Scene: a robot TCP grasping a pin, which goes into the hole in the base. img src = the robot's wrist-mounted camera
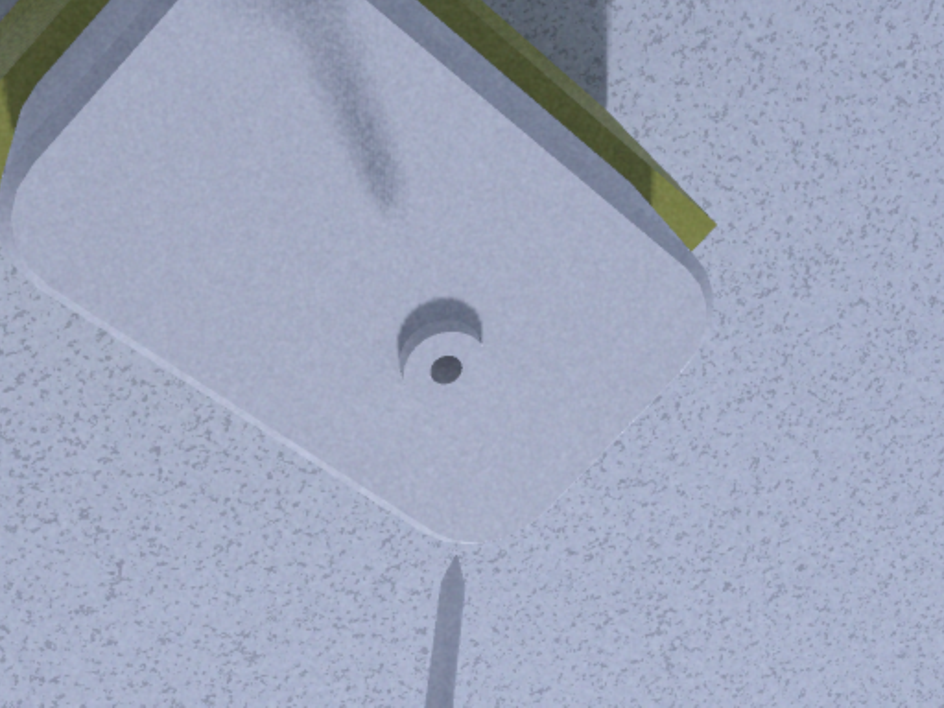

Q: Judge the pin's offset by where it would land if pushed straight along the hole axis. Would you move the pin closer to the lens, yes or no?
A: Yes
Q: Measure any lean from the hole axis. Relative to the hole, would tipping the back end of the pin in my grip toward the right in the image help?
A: Yes
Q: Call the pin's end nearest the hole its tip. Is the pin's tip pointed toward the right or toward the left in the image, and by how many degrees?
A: Toward the right, 19°
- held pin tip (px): (456, 556)
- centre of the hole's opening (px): (446, 369)
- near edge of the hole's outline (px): (441, 356)
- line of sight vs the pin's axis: 45°
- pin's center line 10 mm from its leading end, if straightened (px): (485, 645)
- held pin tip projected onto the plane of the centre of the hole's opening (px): (415, 432)
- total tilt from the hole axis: 19°
